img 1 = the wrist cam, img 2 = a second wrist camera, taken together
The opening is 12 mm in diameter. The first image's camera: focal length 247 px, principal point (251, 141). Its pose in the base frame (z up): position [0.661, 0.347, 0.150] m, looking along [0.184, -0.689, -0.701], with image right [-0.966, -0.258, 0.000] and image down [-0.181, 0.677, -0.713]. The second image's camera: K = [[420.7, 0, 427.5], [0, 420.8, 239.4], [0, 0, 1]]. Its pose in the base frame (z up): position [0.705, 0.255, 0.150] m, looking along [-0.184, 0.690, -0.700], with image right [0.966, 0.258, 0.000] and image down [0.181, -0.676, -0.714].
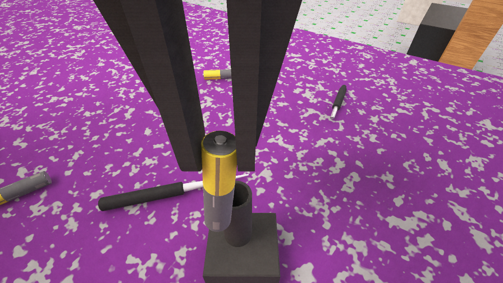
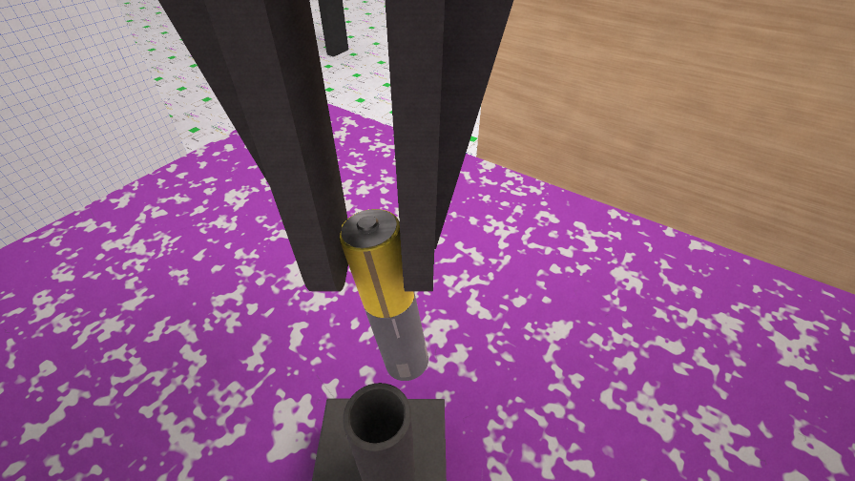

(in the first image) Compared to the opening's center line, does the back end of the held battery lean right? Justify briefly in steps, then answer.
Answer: Lower end at (217, 219)
30 mm back along its center line: (219, 173)
If it were straight, that would be at (208, 172)
The difference has a component of 10.6 px right
At about 3.21 px/mm, that's 10.6 / 3.21 = 3.3 mm
Its back end leans asin(3.3 / 30) = 6° that way, so its lower end points left
Answer: Yes
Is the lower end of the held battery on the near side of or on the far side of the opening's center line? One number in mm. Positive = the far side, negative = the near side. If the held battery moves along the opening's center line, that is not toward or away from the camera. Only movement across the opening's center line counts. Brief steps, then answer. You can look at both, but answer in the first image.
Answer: The first image: lower end at (217, 219), opening at (234, 194)
The second image: lower end at (407, 361), opening at (377, 414)
Let g be the gap along the axis, d the offset away from the first image's camera, and s the offset to the right in the first image
s ≈ -8.5 mm
In the first image it looks -9.3 mm out along the axis: 0.55 g + 0.83 d + 0.06 s = -9.3
In the second image it looks 9.7 mm out along the axis: 0.41 g - 0.91 d + 0.08 s = 9.7
Solving: g = 0.7 mm, d = -11.1 mm
Answer: -11.1
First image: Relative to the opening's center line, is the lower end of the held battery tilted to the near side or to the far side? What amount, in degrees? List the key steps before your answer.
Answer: Lower end at (217, 219)
30 mm back along its center line: (219, 173)
If it were straight, that would be at (208, 172)
The difference has a component of 1.9 px to the near side
At about 2.48 px/mm, that's 1.9 / 2.48 = 0.8 mm
Its back end leans asin(0.8 / 30) = 2° that way, so its lower end points to the far side
Answer: 2° to the far side
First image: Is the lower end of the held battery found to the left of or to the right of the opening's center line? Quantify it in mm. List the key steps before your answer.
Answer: Lower end at (217, 219), opening at (234, 194)
Gap along the axis ≈ 0.7 mm
Pushed straight in, it lands at (217, 220)
Its miss has a component of 20.3 px left
Scale that way ≈ 2.4 px/mm
Offset = 20.3 / 2.4 = 8.5 mm
Answer: 8.5 mm left
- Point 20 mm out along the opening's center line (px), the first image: (232, 164)
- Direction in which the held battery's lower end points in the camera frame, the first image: [-0.11, 0.71, 0.70]
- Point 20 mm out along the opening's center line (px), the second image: (368, 368)
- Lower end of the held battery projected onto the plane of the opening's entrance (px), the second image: (407, 362)
